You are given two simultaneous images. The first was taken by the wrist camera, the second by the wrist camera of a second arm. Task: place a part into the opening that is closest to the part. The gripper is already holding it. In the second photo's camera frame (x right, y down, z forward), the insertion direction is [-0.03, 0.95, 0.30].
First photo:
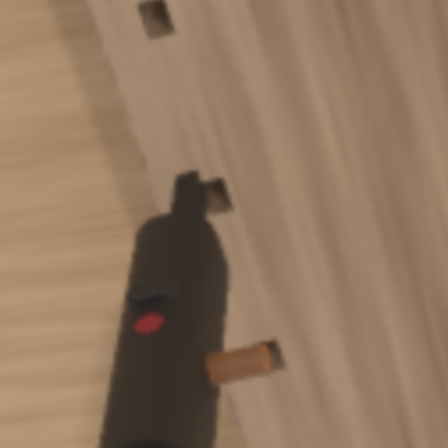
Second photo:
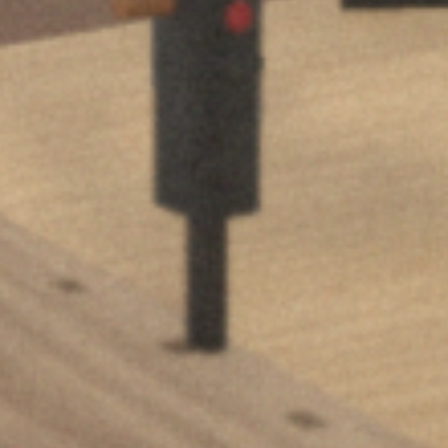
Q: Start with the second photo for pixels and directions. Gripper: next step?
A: Tilt the part's back end 3° right, pivoting on its tip. Shift the part 2.8 mm left and 0.6 mm away from the camera. Then push it straight in.

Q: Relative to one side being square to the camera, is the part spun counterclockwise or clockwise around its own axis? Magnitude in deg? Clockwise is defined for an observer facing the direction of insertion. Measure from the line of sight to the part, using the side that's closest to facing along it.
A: Hard to tell from this view: somewhere between 22° counterclockwise and 72° counterclockwise. A closer look or another angle would help.
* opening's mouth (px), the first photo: (215, 196)
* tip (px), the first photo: (192, 185)
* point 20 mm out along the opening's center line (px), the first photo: (195, 298)
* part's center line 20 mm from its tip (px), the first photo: (178, 290)
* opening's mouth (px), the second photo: (177, 347)
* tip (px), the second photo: (206, 348)
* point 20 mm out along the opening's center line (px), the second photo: (186, 146)
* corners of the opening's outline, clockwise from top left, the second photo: (153, 343), (178, 338), (202, 352), (176, 356)
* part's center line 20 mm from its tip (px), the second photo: (206, 145)
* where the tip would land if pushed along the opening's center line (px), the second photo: (206, 350)
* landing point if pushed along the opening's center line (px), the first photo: (192, 184)

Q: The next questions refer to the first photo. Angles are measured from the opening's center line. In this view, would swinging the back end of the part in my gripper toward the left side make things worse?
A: No

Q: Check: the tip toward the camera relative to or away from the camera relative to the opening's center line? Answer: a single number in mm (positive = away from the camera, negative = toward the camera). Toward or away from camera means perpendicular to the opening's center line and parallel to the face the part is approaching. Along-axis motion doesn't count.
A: -0.9

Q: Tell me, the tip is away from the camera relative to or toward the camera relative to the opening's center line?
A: toward
